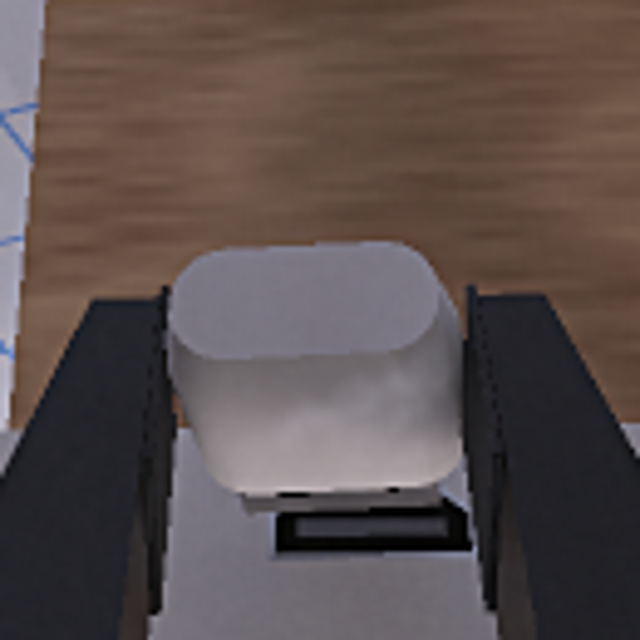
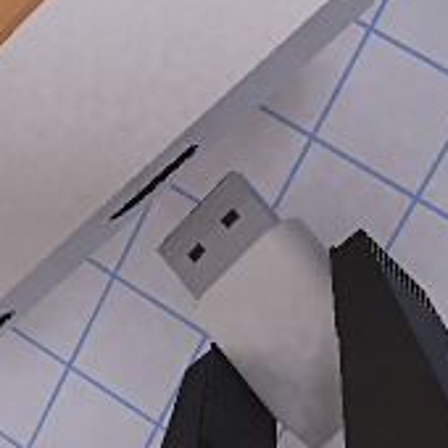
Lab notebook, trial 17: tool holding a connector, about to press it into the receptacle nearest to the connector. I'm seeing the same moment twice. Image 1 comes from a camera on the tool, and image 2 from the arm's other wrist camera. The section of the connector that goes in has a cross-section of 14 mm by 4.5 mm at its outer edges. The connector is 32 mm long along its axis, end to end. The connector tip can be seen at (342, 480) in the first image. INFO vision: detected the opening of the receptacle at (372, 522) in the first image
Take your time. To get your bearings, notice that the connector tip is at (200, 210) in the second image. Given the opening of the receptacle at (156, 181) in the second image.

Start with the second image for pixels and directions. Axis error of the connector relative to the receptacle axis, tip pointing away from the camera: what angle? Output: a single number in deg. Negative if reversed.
12

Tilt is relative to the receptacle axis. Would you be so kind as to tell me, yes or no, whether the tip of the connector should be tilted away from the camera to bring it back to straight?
No

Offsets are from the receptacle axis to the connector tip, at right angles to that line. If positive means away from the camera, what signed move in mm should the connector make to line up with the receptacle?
+1 mm

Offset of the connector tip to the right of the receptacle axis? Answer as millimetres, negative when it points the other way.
2

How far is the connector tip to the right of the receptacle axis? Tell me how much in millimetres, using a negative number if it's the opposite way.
2

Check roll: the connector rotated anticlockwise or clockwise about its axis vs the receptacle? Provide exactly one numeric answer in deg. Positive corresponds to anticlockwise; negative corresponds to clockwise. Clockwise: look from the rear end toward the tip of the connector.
0
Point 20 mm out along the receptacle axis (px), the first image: (380, 377)
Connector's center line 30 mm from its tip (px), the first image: (306, 312)
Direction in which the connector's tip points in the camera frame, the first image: [0.09, 0.46, 0.88]
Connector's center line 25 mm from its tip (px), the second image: (328, 366)
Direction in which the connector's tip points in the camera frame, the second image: [-0.62, -0.74, 0.26]
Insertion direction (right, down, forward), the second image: [-0.62, -0.78, 0.06]
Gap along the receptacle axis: 6 mm
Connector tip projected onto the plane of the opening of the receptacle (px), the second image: (169, 170)
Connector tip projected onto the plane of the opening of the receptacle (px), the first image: (341, 523)

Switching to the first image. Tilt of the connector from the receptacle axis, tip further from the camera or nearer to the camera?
Further
